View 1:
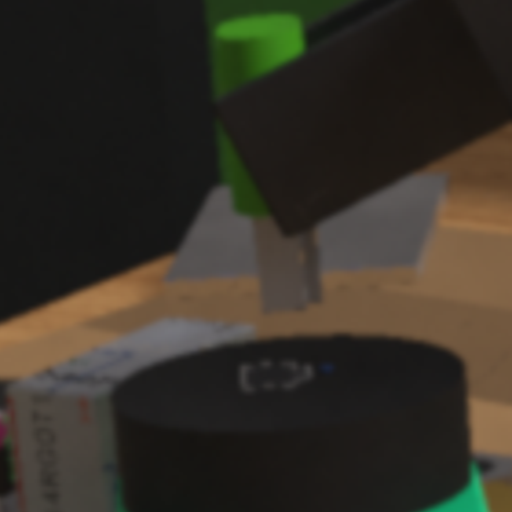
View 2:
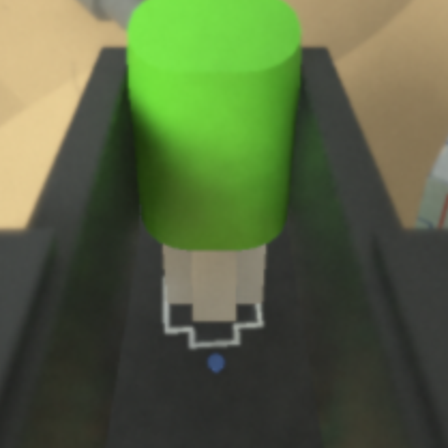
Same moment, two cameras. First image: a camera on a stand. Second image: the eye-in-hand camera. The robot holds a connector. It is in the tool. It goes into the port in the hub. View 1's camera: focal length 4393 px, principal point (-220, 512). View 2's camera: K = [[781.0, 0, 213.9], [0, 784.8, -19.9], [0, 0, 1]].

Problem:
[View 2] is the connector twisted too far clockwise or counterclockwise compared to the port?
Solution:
clockwise
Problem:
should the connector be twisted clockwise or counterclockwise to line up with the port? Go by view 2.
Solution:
counterclockwise
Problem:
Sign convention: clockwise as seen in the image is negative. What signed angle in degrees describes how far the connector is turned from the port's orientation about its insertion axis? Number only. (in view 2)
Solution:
-3.9
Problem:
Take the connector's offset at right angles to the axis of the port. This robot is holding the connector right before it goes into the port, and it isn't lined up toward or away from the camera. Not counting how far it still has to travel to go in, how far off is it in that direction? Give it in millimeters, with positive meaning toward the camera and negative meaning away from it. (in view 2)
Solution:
+3.4 mm
